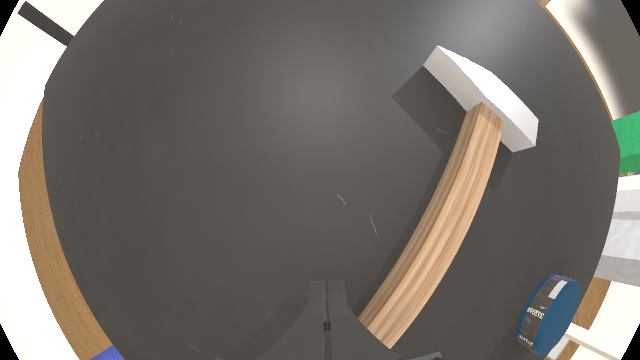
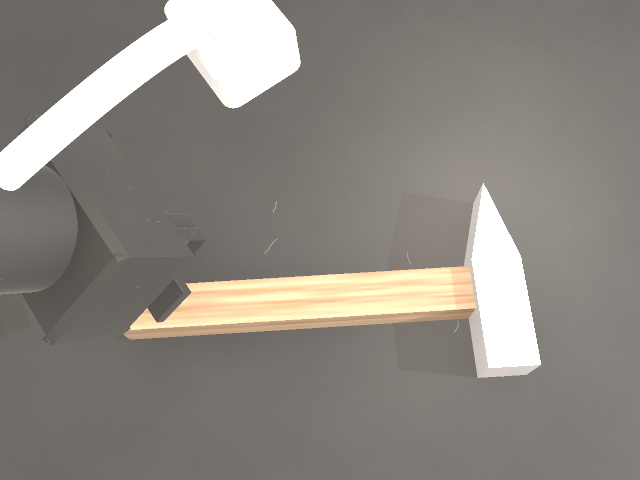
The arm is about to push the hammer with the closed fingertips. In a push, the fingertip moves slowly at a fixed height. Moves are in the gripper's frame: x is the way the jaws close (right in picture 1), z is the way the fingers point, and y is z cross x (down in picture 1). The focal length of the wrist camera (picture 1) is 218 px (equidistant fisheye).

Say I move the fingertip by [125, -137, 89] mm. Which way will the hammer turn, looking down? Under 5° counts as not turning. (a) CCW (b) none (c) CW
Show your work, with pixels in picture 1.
The push goes from [326, 286] to [468, 56].
In picture 1, it goes mostly up.
The center of mass is at [490, 116].
The push's line passes left of the center of mass.
Pushing up, left of the center of mass, turns it clockwise.
Answer: c
